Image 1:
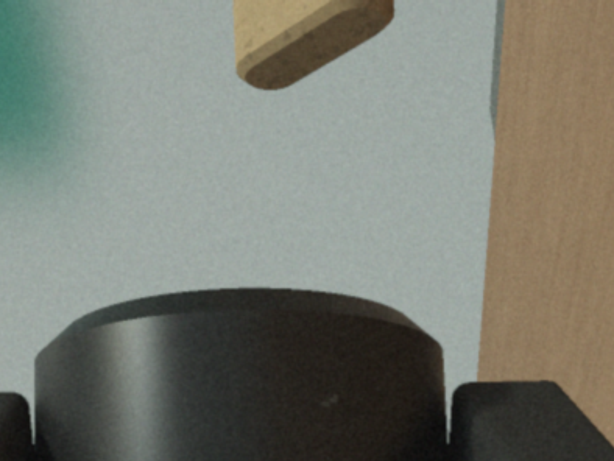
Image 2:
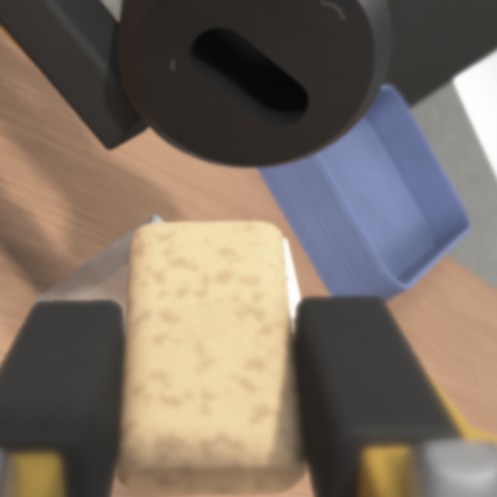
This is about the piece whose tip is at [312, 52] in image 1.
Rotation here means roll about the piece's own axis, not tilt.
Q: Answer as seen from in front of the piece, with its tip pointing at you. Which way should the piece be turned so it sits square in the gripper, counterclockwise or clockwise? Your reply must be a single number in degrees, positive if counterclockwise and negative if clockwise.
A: 0.0
